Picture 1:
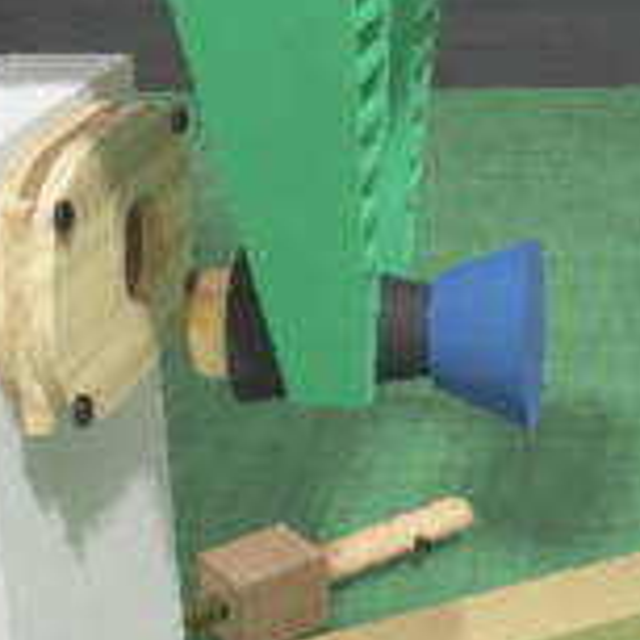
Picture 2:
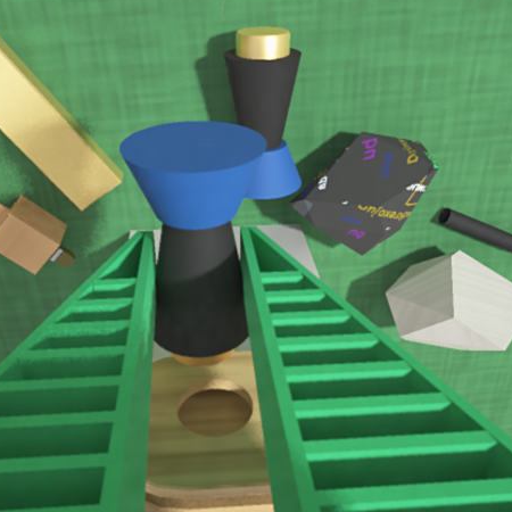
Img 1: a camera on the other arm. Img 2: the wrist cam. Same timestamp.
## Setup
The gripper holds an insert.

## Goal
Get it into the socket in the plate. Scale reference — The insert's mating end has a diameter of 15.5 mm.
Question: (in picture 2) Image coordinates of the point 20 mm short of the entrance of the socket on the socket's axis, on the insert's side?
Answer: [212, 332]
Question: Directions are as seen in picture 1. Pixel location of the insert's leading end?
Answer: [206, 321]
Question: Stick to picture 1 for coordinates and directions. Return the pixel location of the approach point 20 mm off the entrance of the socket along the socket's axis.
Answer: [280, 254]
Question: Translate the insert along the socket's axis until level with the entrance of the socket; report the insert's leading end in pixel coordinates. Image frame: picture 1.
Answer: [154, 320]
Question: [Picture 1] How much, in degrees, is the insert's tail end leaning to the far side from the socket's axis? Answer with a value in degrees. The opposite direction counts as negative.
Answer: 0
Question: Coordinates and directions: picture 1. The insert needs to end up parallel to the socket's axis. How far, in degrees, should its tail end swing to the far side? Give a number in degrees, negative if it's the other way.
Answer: 0
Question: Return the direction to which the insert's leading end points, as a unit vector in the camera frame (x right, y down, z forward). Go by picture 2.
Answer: [0.01, 0.86, 0.52]
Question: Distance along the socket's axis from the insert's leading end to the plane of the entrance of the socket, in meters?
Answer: 0.008 m
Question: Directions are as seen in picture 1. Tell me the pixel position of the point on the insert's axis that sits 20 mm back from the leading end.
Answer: [343, 327]
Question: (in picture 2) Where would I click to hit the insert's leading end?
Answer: [201, 343]
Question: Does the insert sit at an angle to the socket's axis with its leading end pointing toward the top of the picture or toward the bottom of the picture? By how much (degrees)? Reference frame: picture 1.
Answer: 0°
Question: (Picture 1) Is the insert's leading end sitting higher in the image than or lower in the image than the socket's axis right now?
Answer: lower
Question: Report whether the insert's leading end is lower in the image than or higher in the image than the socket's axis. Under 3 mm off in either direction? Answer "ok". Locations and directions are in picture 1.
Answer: lower
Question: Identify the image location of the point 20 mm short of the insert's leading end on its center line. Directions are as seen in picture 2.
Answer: [198, 268]
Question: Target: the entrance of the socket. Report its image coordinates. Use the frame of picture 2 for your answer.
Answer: [214, 406]
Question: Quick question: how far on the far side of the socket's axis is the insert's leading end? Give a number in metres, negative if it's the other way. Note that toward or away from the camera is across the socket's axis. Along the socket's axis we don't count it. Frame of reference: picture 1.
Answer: +0.006
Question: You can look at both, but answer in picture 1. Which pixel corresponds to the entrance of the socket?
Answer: [142, 250]
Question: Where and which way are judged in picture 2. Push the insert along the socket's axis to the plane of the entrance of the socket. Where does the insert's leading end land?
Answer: [202, 369]
